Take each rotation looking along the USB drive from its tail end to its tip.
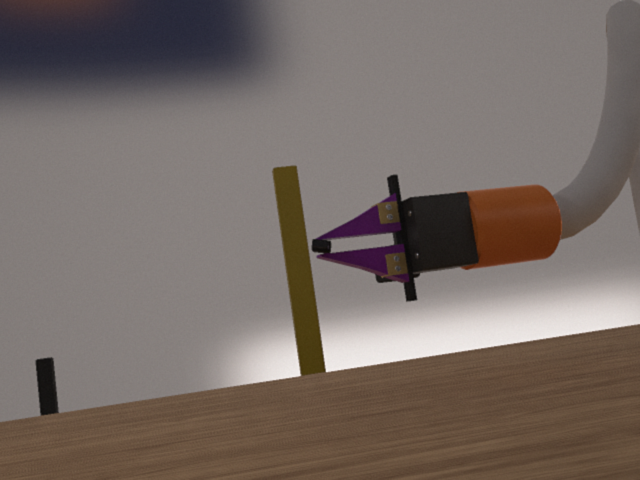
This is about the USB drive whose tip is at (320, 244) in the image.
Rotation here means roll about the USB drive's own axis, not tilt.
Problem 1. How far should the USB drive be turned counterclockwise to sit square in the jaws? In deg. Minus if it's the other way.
-15.0
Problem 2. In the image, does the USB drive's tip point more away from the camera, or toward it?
toward
